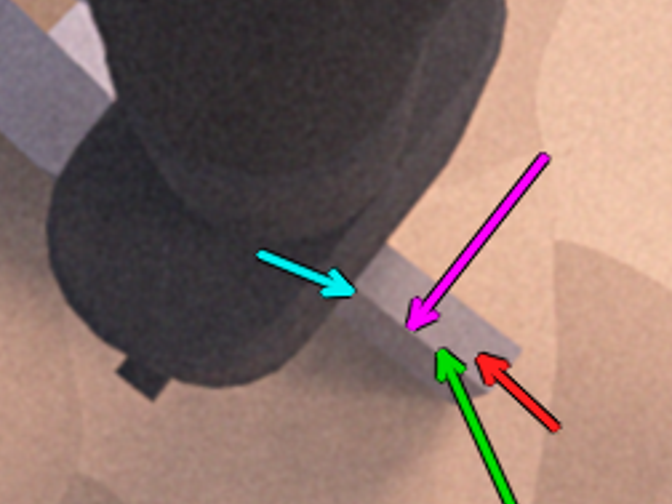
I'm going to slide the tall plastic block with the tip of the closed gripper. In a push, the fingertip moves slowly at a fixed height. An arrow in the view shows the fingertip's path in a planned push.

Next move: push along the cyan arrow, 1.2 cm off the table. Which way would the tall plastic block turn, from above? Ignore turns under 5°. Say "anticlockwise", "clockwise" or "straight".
straight
